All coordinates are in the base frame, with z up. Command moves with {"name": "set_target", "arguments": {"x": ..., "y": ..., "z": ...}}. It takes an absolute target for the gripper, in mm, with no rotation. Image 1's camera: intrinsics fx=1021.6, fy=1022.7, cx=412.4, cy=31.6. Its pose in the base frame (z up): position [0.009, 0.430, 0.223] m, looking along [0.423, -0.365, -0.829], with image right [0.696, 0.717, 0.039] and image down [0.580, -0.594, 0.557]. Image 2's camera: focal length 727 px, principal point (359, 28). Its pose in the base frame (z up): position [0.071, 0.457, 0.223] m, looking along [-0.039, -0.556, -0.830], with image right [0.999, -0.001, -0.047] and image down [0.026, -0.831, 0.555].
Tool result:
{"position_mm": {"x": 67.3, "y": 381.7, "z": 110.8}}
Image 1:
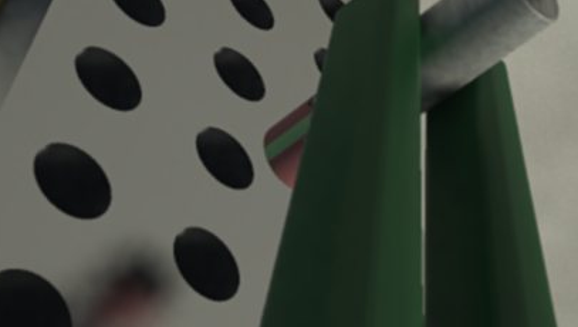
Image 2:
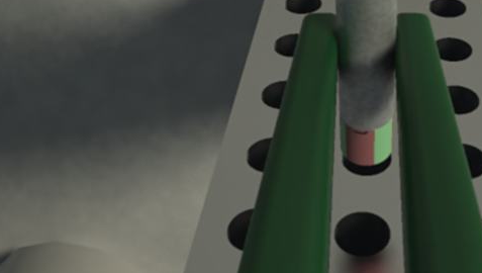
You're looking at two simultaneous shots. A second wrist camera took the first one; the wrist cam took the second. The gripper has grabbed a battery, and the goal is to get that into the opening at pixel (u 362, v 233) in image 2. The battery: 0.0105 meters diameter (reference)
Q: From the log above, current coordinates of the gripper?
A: {"x": 67.3, "y": 381.7, "z": 110.8}
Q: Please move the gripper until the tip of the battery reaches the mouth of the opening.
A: {"name": "set_target", "arguments": {"x": 66.9, "y": 365.9, "z": 119.6}}
